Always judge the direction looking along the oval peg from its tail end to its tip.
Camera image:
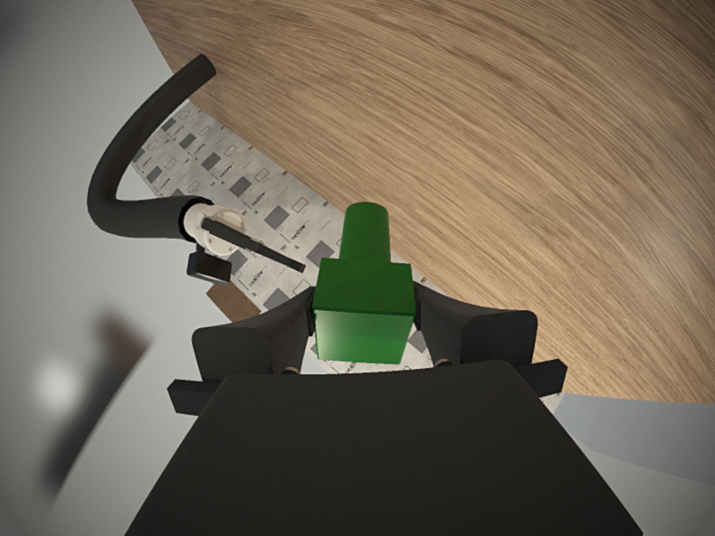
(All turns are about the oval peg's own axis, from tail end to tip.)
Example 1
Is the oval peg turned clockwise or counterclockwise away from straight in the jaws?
clockwise
